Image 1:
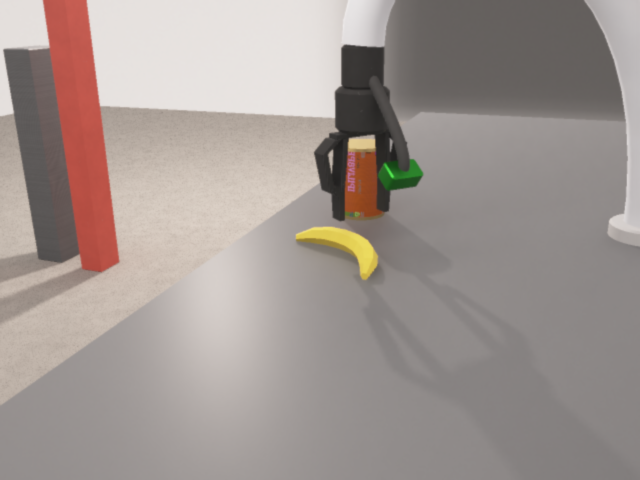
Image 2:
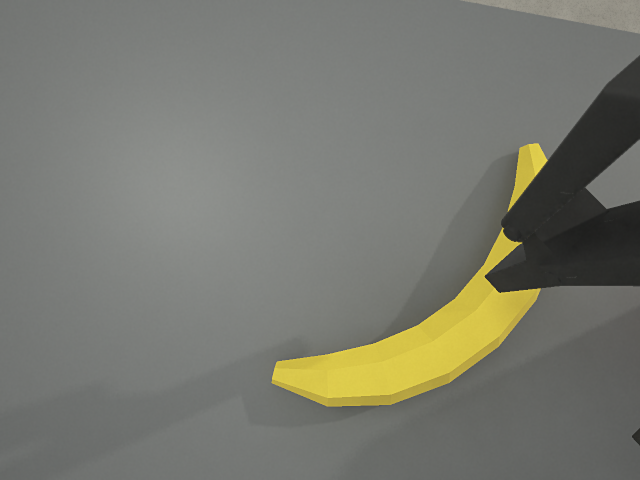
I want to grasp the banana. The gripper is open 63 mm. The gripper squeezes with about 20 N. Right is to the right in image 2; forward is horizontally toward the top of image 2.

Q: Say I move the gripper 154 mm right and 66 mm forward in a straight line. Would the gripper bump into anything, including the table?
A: Yes.
